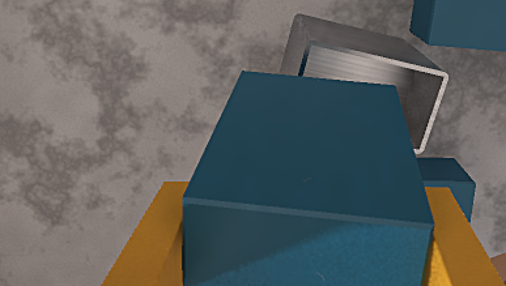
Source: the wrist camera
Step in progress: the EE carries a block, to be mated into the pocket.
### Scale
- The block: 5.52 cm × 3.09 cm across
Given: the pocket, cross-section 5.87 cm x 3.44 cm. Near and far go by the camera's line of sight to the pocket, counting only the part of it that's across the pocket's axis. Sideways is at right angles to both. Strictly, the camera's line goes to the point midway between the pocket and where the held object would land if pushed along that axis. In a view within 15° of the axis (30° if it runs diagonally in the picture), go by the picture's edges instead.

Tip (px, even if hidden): (314, 116)
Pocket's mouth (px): (367, 99)
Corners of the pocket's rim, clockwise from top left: (311, 45), (444, 76), (419, 149), (290, 121)
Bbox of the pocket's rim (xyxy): [290, 45, 444, 149]
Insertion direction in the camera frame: [-0.06, -0.26, 0.96]
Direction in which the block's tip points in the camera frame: [0.08, -0.33, 0.94]
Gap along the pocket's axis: 29.2 mm
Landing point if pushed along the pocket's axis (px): (306, 91)
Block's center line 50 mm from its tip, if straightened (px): (334, 177)
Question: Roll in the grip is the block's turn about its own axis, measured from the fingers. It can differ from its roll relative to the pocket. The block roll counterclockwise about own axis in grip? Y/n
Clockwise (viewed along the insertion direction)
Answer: No
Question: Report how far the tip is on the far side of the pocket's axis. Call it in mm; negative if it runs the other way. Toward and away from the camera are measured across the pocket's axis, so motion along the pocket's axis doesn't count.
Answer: -14.8
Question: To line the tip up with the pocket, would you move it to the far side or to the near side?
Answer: Far side
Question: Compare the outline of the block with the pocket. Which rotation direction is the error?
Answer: Counterclockwise
